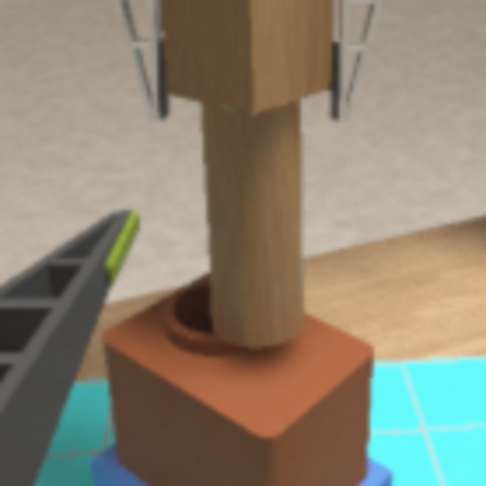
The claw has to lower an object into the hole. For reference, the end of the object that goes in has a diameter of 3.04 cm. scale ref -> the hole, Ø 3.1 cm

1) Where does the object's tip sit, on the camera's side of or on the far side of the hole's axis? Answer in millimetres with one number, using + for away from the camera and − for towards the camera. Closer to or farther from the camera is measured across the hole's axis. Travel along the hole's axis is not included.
-13.7

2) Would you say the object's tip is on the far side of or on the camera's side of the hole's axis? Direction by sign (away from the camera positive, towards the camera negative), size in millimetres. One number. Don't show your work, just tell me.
-13.7

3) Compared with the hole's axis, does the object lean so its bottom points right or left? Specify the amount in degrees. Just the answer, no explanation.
right, 1°

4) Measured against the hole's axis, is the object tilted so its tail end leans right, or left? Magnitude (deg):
left, 1°

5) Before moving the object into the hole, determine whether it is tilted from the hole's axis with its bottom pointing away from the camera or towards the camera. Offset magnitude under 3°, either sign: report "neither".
towards

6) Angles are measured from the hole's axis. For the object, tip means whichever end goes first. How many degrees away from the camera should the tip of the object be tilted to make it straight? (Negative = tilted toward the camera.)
5°

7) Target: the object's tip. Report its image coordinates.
[258, 322]

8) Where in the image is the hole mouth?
[217, 307]

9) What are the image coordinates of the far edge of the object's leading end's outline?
[256, 300]

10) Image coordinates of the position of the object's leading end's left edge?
[213, 325]

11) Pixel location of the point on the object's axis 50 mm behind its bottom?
[253, 182]

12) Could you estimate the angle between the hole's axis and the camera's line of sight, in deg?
56°

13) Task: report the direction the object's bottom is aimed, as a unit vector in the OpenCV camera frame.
[0.01, 0.94, 0.34]

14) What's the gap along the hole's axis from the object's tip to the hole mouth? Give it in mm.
2.4 mm

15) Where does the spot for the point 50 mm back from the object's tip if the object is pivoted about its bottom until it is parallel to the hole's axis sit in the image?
[255, 188]

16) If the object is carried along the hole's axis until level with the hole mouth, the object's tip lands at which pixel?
[258, 328]
